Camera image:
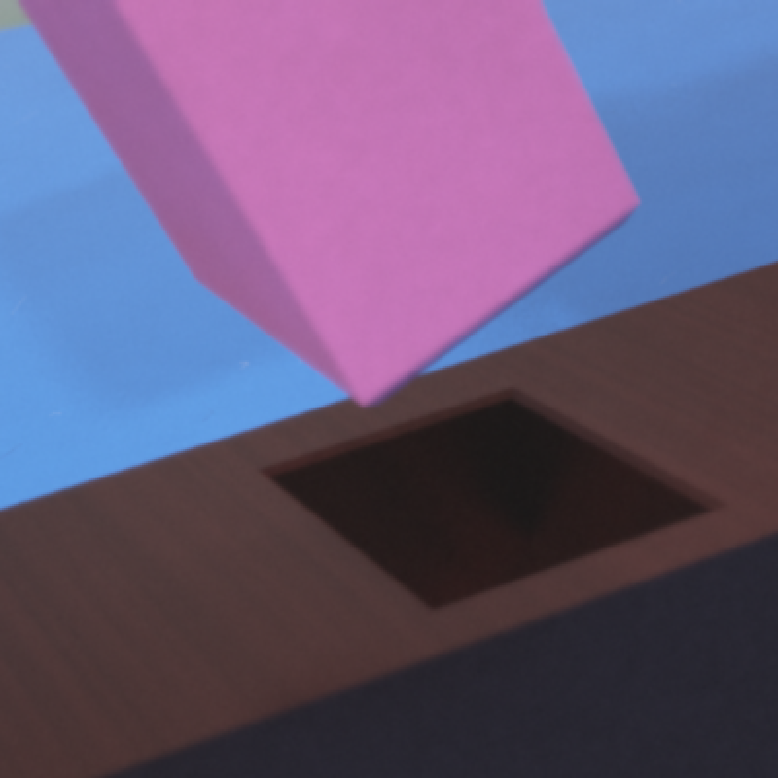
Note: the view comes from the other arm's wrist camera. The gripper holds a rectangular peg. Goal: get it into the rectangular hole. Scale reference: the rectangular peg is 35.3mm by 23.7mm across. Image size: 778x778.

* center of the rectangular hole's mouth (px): (477,486)
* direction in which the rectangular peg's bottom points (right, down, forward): [0.46, 0.72, 0.52]
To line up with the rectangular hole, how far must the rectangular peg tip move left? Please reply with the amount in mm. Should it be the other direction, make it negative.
-2.4
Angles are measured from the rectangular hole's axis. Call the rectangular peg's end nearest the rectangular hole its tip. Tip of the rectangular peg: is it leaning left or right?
Right.
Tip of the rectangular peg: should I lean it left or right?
Left.
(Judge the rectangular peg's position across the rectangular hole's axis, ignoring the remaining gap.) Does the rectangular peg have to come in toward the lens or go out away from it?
out
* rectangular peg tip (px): (406,256)
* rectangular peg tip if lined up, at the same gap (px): (431,219)
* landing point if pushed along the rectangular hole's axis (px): (455,534)
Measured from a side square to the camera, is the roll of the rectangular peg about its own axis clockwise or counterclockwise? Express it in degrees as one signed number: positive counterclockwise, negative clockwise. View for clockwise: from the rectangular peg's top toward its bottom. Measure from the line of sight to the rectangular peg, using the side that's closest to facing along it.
13
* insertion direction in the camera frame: [0.17, 0.89, 0.42]
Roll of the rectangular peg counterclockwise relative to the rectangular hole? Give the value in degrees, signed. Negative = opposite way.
-1
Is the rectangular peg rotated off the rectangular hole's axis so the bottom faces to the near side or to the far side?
far side
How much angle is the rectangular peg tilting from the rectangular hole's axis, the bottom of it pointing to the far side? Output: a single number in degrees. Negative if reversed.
9
